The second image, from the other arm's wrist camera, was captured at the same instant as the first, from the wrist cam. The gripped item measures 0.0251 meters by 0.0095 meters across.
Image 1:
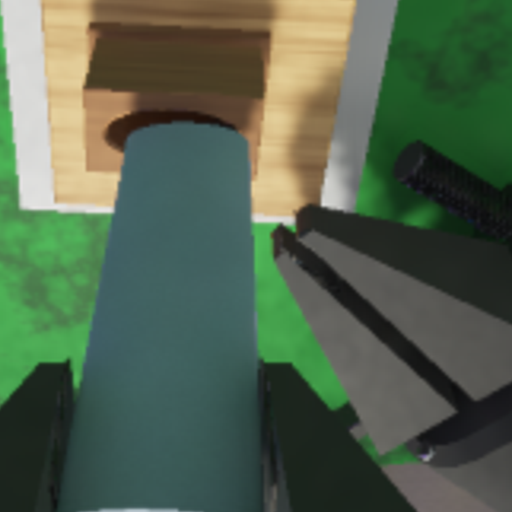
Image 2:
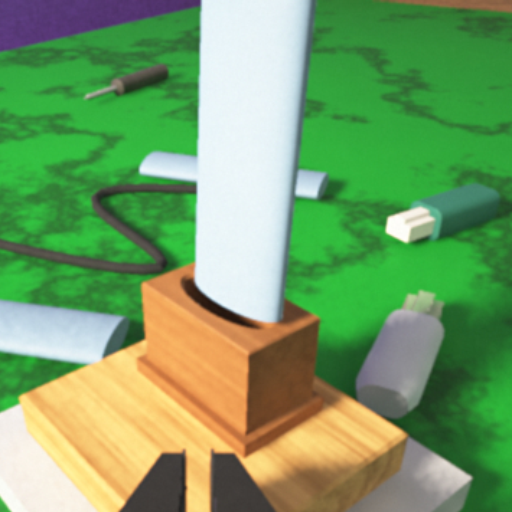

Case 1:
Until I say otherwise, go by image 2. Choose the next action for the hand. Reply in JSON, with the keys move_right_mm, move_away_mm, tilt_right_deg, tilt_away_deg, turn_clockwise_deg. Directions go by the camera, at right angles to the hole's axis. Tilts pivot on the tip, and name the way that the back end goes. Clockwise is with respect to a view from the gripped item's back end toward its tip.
{"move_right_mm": -2.1, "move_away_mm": 2.5, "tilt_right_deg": -2, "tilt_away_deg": -2, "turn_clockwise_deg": 2}
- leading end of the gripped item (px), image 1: (187, 143)
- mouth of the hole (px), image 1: (172, 136)
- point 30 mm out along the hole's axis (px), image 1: (163, 228)
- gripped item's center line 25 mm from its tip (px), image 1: (182, 213)
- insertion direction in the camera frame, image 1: [0.05, -0.62, 0.78]
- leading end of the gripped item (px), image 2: (236, 297)
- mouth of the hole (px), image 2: (227, 298)
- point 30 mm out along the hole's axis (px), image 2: (229, 166)
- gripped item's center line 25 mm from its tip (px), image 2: (244, 185)
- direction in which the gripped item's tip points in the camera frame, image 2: [-0.03, 0.83, 0.55]
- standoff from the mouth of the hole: 2 mm
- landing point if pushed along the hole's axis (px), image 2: (236, 305)
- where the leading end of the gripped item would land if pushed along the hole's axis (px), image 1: (188, 138)
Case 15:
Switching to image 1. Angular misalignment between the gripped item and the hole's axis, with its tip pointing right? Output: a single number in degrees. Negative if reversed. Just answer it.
0.3
